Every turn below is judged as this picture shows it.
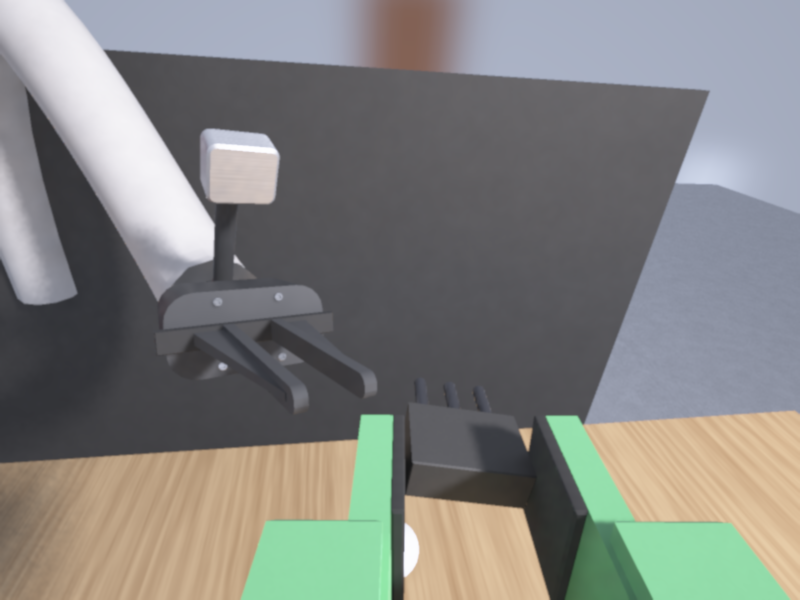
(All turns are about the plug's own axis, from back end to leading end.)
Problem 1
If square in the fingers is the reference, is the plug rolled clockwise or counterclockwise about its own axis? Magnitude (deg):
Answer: clockwise, 10 degrees
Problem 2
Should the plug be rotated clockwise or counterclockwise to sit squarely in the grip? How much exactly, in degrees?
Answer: counterclockwise, 10 degrees
